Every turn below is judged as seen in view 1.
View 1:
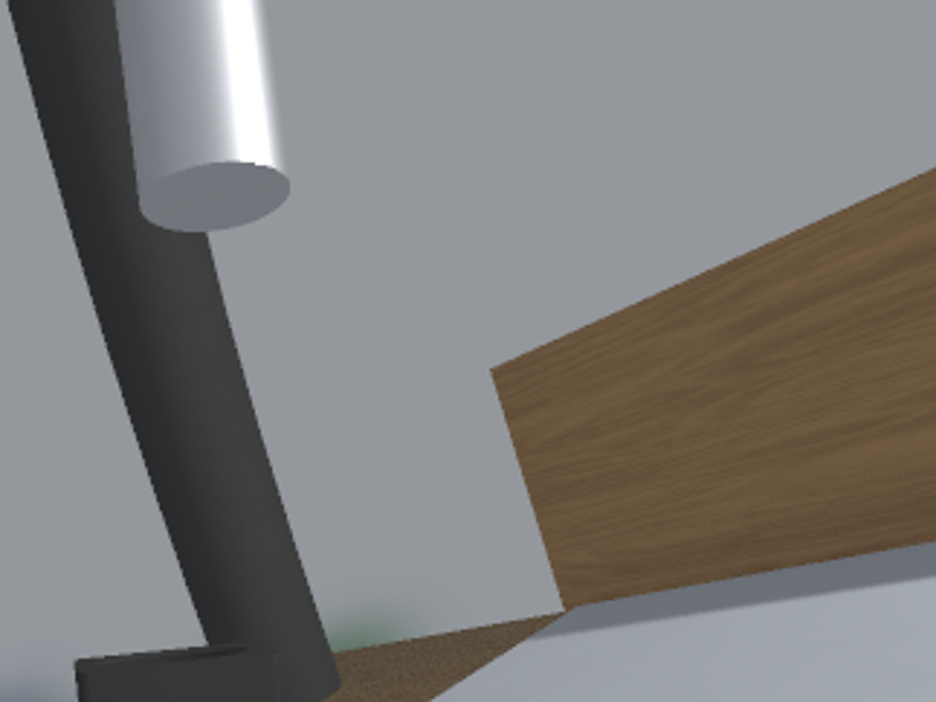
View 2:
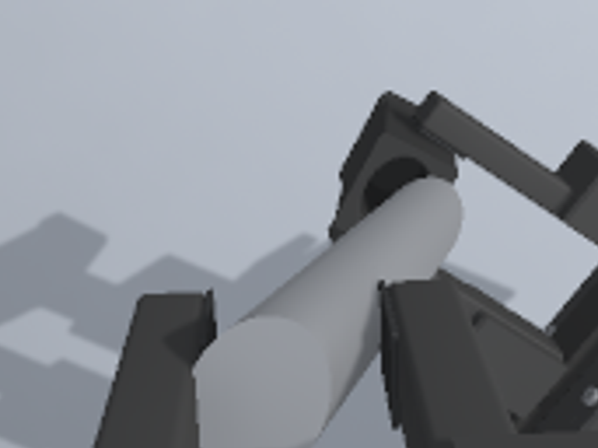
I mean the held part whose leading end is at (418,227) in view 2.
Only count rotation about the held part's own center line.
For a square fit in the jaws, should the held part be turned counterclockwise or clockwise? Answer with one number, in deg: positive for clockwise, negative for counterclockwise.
33
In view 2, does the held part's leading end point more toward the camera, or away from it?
away
